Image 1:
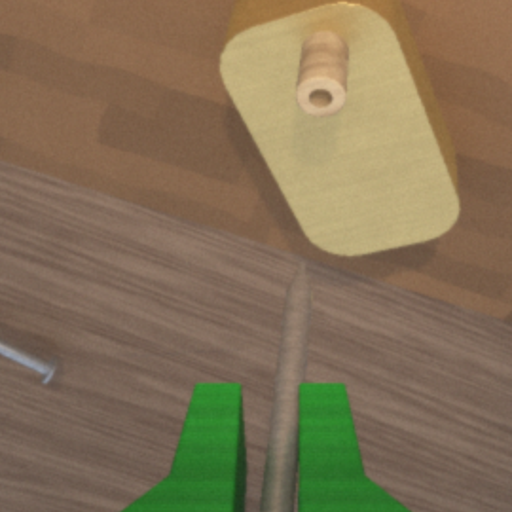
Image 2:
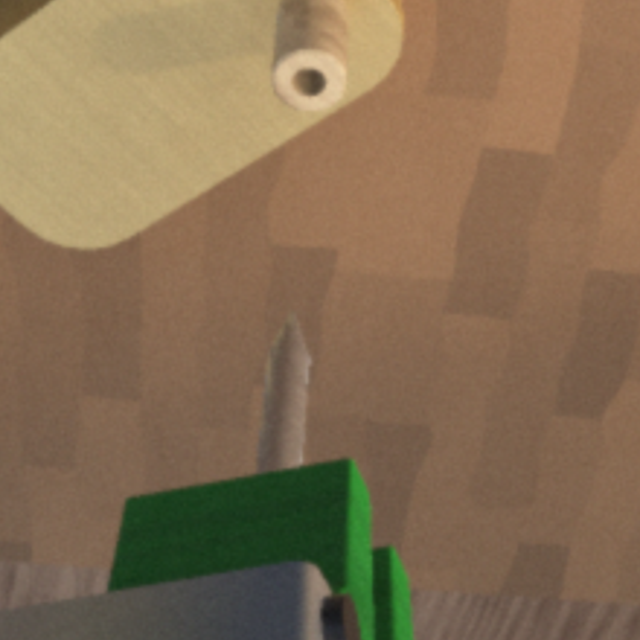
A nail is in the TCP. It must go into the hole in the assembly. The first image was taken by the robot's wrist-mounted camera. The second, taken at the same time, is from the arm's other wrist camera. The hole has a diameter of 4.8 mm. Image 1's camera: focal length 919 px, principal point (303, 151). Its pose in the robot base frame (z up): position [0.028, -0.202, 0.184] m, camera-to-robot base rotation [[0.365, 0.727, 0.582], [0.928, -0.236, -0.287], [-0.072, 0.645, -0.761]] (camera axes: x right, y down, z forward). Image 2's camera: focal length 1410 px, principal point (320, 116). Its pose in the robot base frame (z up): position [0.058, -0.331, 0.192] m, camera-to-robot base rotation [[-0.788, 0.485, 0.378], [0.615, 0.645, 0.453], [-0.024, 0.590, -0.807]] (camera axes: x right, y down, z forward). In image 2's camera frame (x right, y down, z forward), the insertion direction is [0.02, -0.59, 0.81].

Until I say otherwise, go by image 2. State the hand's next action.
It's lined up and straight, so push it straight in.
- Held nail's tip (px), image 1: (302, 263)
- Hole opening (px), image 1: (320, 98)
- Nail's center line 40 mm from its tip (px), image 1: (278, 492)
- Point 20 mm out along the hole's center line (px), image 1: (314, 163)
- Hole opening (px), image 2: (309, 82)
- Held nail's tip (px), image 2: (292, 313)
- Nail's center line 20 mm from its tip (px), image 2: (279, 458)
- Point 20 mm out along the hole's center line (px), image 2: (304, 175)
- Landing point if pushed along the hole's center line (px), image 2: (305, 80)
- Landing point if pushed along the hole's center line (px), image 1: (318, 99)
